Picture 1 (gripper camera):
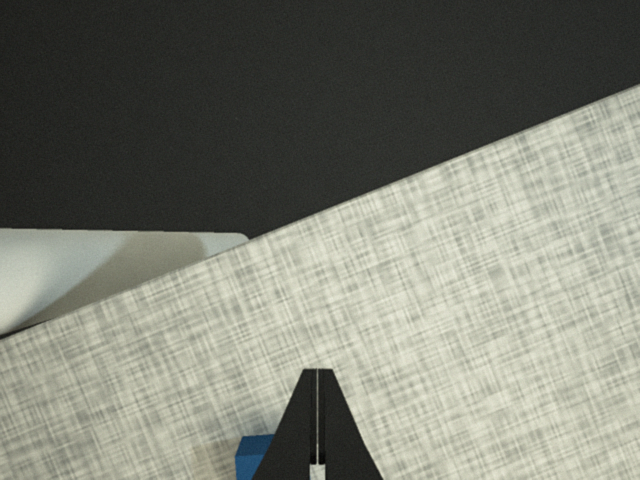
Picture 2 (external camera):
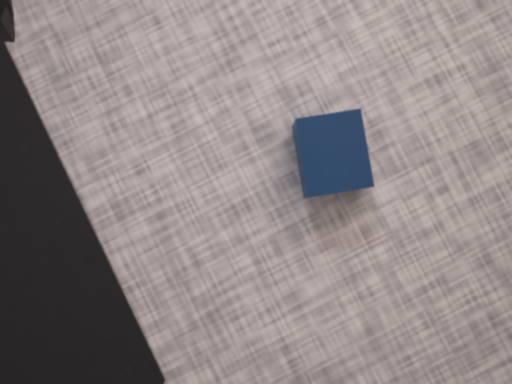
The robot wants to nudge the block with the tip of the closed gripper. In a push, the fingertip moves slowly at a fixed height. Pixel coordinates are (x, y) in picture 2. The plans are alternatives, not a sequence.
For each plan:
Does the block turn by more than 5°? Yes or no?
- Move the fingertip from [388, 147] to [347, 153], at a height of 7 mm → No
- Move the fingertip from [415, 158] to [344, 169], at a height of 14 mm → Yes
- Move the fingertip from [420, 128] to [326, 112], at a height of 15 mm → Yes
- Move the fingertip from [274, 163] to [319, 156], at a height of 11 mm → No
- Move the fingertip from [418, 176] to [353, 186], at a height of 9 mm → Yes
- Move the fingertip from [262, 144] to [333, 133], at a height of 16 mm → Yes
